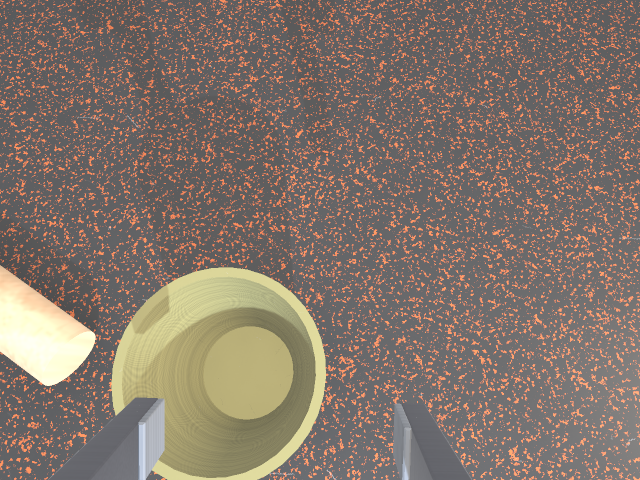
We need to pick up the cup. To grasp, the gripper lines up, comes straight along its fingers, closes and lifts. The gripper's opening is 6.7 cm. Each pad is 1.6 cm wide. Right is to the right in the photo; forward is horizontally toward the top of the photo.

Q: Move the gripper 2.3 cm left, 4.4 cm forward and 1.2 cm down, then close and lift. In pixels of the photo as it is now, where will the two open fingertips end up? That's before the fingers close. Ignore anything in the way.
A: (119, 284) and (314, 288)

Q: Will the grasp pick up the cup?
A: No.

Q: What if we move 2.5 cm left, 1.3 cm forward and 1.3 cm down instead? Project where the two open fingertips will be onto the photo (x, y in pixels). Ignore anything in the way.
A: (105, 376) and (310, 380)

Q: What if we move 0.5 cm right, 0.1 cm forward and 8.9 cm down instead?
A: (233, 400) and (372, 403)
